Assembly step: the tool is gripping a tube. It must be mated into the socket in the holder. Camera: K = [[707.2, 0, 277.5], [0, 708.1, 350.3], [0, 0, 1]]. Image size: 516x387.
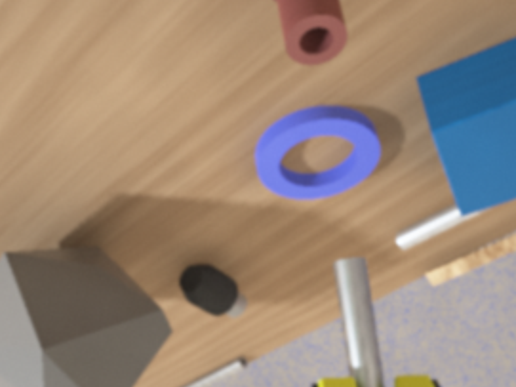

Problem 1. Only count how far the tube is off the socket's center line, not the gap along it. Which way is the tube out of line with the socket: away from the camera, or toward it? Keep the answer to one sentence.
It is out of line away from the camera.

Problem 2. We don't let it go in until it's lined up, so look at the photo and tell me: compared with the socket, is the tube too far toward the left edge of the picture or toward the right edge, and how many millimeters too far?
Toward the left edge, 2.6 mm

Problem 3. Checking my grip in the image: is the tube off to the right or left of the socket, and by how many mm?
Left, 2.6 mm

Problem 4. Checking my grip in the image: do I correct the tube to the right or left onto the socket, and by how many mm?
Right, 2.6 mm

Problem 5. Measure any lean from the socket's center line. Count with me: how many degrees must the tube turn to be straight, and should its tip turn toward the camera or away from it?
20 degrees, away from the camera.
